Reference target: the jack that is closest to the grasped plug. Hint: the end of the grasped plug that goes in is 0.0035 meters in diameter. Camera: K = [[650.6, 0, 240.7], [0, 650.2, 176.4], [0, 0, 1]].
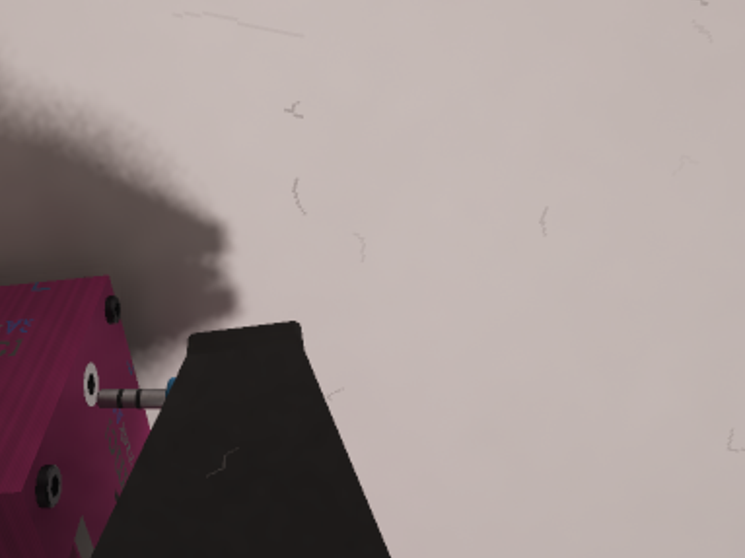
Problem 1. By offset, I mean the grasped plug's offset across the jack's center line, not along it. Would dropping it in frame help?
No
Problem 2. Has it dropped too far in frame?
Yes
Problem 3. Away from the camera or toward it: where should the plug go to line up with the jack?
Away from it
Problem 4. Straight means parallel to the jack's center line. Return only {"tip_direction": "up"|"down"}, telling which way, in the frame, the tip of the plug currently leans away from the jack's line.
{"tip_direction": "up"}
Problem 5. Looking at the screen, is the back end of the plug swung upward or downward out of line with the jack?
downward
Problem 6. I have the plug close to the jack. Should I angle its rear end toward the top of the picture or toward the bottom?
Top
